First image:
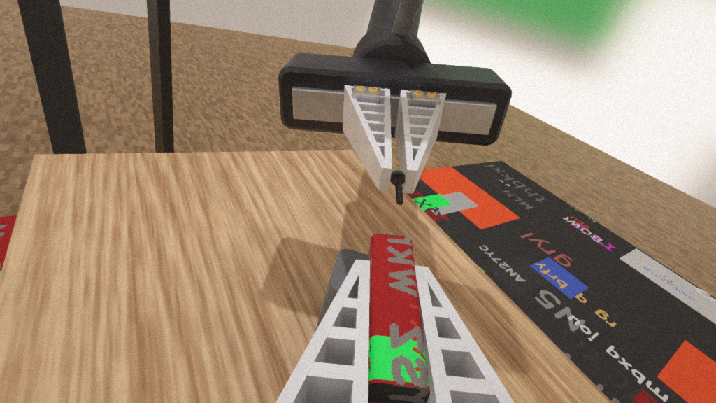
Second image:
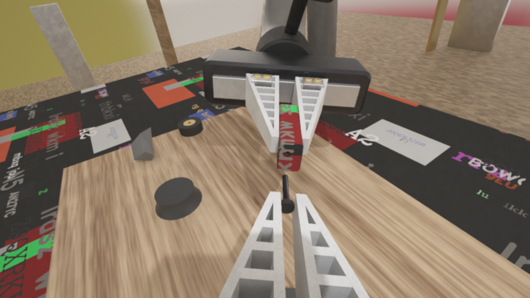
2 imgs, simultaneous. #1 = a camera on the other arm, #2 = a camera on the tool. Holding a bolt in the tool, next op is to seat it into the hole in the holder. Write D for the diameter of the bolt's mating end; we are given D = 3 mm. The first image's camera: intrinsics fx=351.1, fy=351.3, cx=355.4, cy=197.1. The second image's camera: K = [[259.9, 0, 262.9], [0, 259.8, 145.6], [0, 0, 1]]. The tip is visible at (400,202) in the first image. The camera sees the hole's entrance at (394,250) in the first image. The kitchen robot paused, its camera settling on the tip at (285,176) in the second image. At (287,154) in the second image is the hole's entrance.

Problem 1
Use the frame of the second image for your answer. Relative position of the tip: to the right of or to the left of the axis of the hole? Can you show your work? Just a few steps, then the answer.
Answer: Tip at (285,176), hole at (287,154)
Gap along the axis ≈ 25.6 mm
Pushed straight in, it lands at (283,147)
Its miss has a component of 3.5 px left
Scale that way ≈ 1.67 px/mm
Offset = 3.5 / 1.67 = 2.1 mm
Answer: Left
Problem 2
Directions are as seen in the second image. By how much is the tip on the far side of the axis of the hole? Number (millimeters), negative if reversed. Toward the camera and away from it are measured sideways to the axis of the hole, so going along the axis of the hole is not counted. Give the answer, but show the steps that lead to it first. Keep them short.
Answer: The second image: tip at (285,176), hole at (287,154)
The first image: tip at (400,202), hole at (394,250)
Let g be the gap along the axis, d the offset away from the second image's camera, and s the offset to the right in the second image
s ≈ -2.1 mm
In the second image it looks 11.3 mm out along the axis: 0.6 g + 0.8 d + 0.01 s = 11.3
In the first image it looks 19.9 mm out along the axis: 0.67 g - 0.7 d + 0.25 s = 19.9
Solving: g = 25.4 mm, d = -4.9 mm
Answer: -4.9
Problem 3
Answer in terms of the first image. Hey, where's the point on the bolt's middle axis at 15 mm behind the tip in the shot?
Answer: (398,184)
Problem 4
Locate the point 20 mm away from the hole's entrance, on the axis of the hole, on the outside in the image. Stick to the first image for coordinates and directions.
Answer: (392,218)
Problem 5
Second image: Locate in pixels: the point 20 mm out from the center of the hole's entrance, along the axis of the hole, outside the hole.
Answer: (288,176)
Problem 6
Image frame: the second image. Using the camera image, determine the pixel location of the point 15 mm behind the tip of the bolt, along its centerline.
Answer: (286,197)
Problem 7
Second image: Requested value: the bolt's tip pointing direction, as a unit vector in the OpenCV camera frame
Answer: [0.03, -0.57, 0.82]
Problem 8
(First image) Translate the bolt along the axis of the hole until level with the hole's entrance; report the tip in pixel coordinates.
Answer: (403,242)
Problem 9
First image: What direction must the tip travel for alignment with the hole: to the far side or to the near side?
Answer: Far side
